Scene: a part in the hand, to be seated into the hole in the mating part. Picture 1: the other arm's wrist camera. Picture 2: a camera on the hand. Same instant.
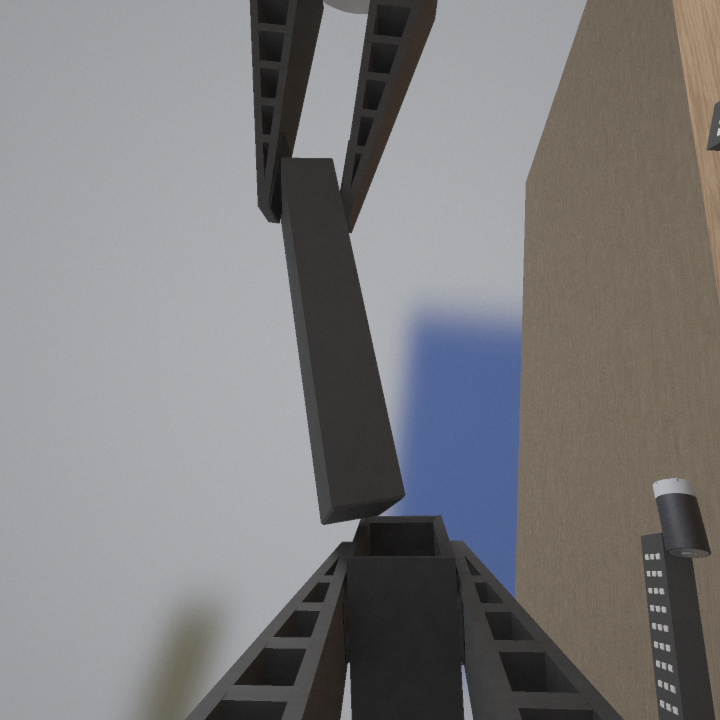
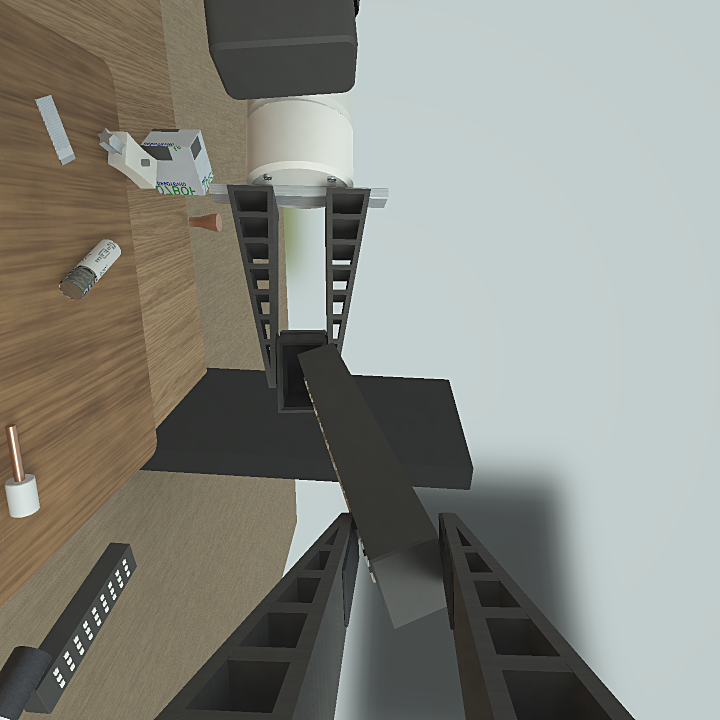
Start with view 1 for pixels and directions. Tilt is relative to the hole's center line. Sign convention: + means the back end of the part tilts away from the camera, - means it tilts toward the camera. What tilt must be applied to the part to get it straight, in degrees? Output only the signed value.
-20

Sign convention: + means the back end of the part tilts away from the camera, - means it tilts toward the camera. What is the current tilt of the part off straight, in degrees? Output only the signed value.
+20

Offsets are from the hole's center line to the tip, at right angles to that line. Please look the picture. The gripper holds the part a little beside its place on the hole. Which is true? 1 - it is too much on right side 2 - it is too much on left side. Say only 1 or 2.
2

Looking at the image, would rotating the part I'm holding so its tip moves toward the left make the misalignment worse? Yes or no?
No

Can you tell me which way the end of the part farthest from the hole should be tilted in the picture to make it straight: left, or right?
Right

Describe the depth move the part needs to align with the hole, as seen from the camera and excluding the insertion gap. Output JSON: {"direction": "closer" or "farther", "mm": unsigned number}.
{"direction": "farther", "mm": 1.4}
